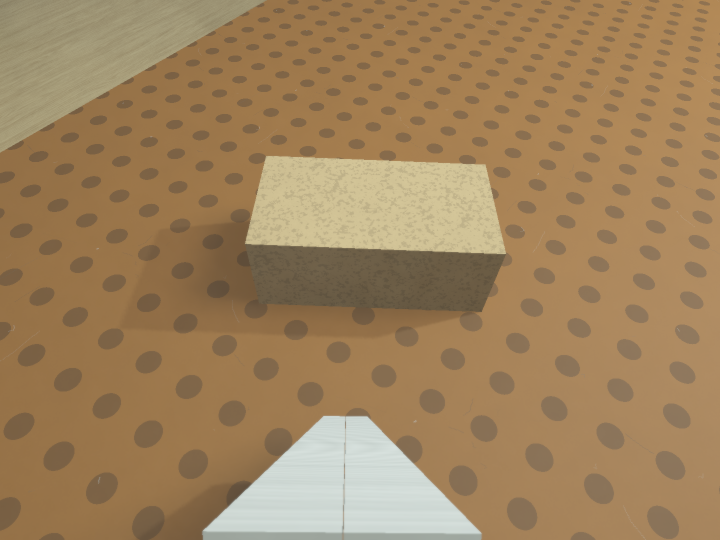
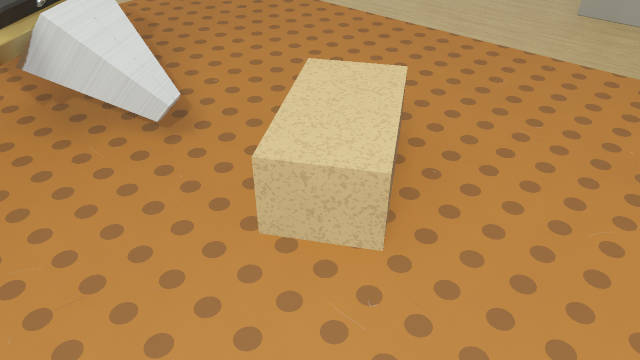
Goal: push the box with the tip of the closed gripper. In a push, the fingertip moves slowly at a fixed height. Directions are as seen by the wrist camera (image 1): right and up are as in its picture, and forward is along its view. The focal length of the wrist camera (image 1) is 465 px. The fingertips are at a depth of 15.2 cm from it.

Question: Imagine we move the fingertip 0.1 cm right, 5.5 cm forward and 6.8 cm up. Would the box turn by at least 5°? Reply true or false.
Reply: true
